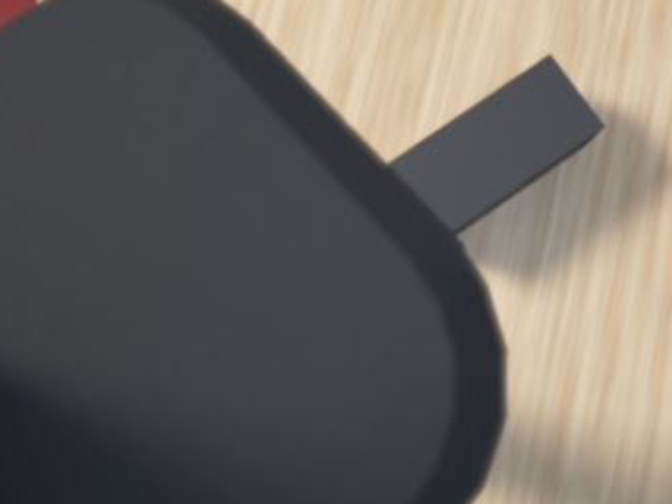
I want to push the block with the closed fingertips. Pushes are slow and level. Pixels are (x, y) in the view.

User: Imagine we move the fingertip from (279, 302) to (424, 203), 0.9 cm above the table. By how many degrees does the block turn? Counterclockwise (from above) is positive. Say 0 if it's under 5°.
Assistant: 0
